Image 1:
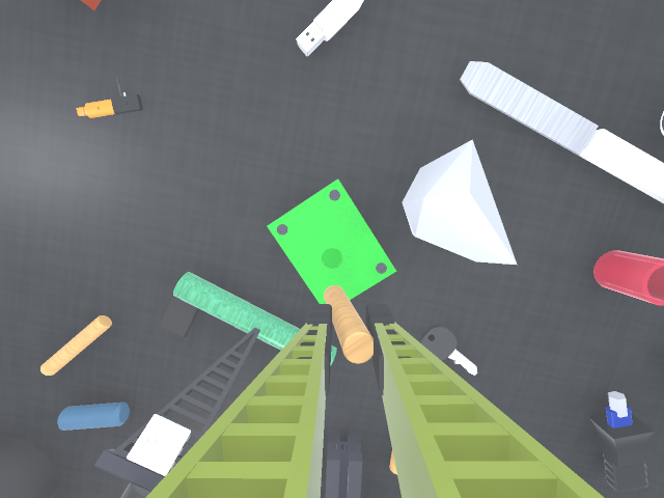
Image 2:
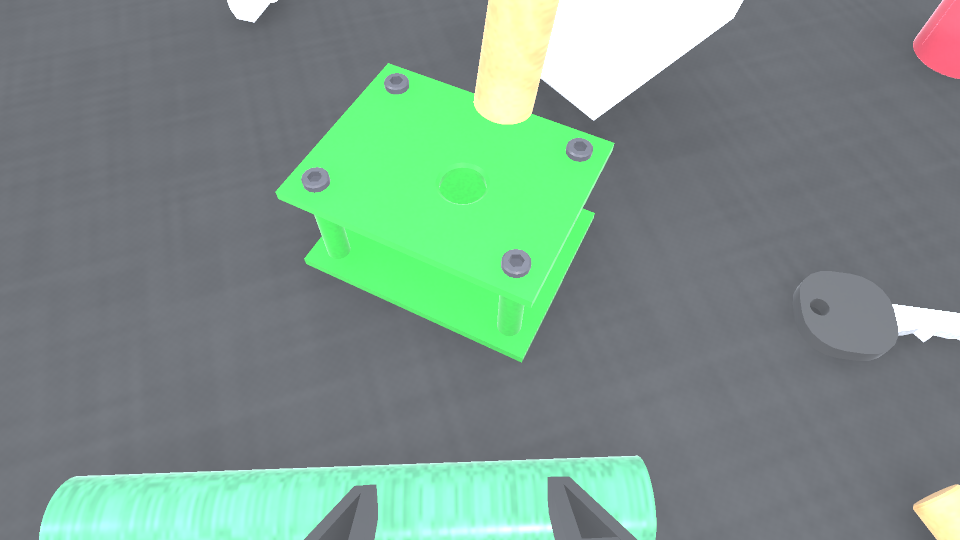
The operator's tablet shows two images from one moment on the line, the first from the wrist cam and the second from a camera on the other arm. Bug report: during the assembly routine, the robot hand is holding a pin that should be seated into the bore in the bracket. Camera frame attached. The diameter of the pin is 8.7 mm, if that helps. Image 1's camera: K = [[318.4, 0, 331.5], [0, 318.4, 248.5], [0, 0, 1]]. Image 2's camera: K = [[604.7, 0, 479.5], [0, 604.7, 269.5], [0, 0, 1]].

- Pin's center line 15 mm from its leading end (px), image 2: [521, 10]
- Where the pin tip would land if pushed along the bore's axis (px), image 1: [334, 279]
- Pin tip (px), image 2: [502, 107]
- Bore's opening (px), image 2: [462, 183]
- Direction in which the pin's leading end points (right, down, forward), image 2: [-0.13, 0.60, 0.79]
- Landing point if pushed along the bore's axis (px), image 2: [496, 217]
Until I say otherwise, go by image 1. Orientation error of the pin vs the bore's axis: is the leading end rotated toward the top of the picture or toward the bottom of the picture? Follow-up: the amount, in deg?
Down, 1°
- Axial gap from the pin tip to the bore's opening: 26.6 mm
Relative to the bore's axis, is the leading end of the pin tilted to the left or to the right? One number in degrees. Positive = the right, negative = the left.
-9
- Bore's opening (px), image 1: [332, 258]
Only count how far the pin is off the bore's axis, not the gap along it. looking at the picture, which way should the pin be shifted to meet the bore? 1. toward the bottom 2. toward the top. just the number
2
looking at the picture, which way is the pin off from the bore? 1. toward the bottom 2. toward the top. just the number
1
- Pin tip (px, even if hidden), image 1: [334, 295]
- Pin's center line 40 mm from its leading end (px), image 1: [353, 334]
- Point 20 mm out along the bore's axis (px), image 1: [331, 267]
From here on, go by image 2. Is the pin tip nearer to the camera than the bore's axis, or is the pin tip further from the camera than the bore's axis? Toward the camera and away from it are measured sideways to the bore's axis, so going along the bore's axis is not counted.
Nearer
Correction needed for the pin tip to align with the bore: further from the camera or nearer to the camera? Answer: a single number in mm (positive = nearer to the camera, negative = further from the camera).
-8.1
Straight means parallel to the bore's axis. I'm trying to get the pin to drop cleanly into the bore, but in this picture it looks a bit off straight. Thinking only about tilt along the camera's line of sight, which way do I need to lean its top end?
Toward the camera
